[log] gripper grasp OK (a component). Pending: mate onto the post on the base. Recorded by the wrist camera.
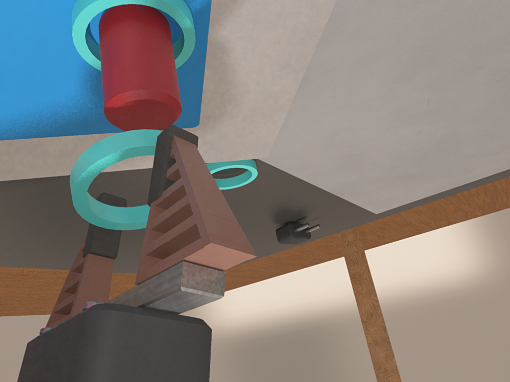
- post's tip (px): [144, 117]
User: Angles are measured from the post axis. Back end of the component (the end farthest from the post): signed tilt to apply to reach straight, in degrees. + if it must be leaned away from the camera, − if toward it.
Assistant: 16°
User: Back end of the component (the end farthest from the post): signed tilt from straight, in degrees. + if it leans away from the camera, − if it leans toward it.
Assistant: -16°
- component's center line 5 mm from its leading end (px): [141, 187]
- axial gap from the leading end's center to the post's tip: 16 mm
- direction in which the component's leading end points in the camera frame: [-0.35, -0.76, 0.54]
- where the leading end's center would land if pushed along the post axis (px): [134, 133]
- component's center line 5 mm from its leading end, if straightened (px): [139, 189]
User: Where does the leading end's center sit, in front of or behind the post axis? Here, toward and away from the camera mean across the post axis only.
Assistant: behind
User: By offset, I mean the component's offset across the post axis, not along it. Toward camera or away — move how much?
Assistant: 9 mm toward the camera.
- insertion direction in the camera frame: [-0.18, -0.92, 0.35]
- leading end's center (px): [138, 175]
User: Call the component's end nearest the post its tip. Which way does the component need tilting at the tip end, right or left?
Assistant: Right
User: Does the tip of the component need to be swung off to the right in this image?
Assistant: Yes.
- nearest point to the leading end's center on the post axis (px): [149, 161]
